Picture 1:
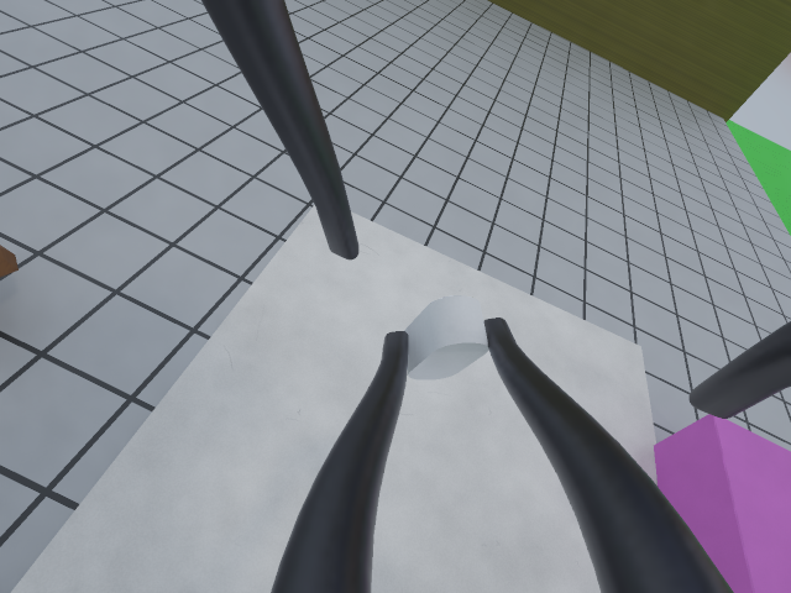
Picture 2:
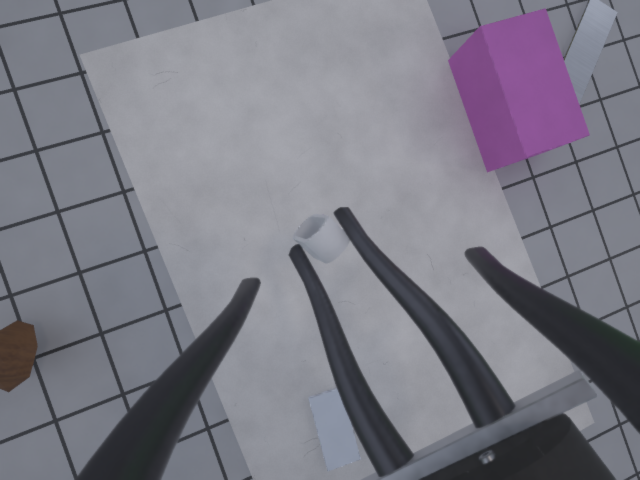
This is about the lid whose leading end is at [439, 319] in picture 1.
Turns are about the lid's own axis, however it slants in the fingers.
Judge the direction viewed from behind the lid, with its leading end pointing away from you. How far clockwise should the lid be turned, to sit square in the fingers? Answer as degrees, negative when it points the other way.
-29.1
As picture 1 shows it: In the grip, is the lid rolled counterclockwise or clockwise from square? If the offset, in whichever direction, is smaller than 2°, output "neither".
clockwise
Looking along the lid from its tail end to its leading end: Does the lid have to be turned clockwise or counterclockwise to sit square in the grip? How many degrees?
counterclockwise, 29.1°
